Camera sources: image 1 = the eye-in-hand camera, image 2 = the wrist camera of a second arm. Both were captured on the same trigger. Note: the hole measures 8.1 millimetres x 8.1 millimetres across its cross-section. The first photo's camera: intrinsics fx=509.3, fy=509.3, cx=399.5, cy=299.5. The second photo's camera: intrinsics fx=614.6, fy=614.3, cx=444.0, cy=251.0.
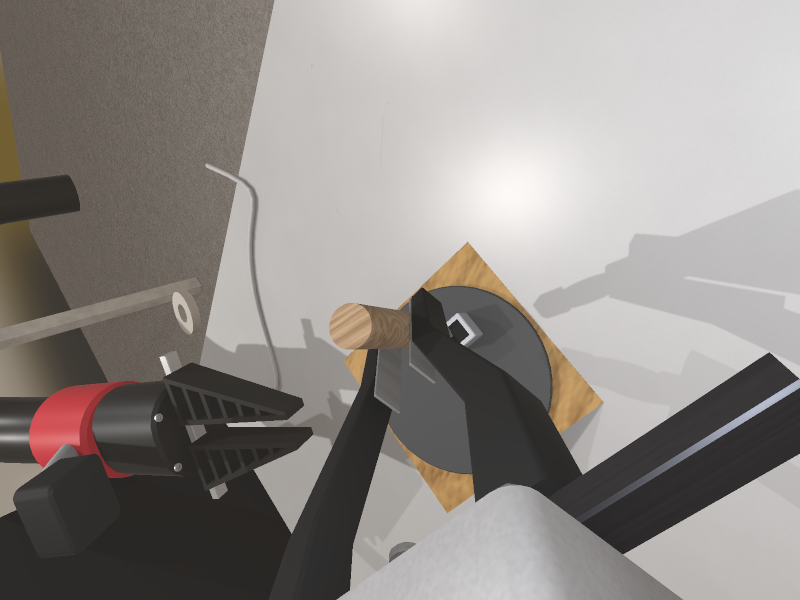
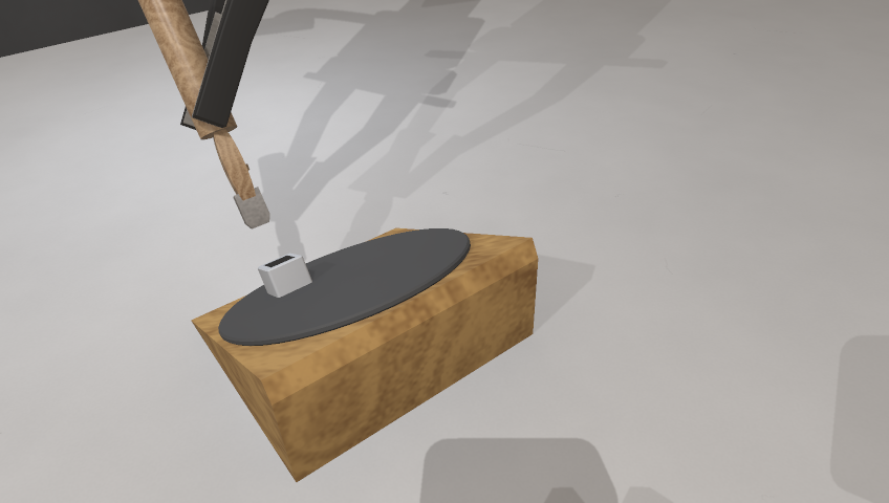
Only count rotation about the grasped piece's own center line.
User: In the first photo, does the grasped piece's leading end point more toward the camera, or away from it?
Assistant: Away
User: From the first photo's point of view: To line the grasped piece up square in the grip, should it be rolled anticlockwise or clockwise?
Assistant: Anticlockwise
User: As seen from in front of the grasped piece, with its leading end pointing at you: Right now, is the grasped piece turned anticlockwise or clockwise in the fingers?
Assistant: Anticlockwise
